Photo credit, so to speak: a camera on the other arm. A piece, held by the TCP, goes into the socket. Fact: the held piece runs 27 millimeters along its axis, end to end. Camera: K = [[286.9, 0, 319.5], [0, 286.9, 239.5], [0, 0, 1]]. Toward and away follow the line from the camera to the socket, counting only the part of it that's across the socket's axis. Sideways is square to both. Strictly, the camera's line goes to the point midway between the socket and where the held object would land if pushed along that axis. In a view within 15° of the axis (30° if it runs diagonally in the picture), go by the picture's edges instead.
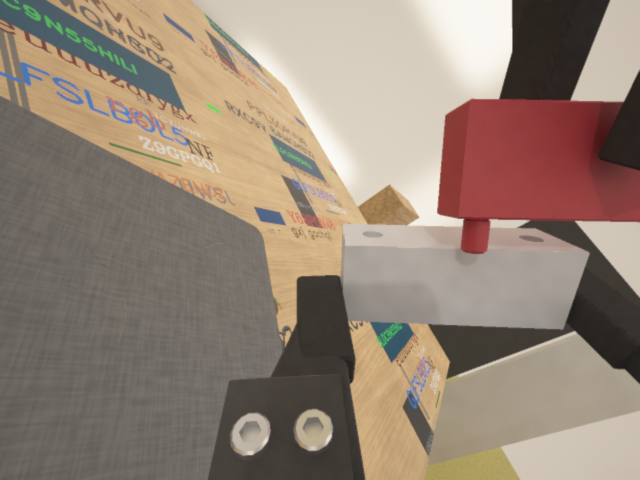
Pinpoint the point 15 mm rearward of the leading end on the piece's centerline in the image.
(579, 176)
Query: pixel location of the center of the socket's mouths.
(451, 236)
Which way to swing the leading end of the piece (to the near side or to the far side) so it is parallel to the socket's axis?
Far side
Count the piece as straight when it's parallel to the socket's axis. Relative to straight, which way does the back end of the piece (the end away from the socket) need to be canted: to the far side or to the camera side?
Camera side
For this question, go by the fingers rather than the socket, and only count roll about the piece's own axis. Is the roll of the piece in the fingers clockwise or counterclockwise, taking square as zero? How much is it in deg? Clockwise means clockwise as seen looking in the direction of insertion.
Clockwise, 18 deg
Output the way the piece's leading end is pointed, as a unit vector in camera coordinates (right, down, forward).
[-0.02, 0.99, 0.17]
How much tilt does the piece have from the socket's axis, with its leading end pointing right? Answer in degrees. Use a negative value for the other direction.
5
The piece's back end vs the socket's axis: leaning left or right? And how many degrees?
Left, 5 deg
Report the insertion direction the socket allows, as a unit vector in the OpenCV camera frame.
[-0.01, 0.94, 0.33]
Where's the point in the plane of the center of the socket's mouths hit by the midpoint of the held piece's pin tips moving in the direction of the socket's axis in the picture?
(565, 256)
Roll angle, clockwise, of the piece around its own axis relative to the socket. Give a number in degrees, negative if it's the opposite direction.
-3
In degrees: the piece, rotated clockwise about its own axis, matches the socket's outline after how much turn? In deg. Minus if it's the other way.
3
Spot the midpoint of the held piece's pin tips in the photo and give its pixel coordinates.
(566, 253)
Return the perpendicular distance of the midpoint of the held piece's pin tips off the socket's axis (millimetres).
21 mm
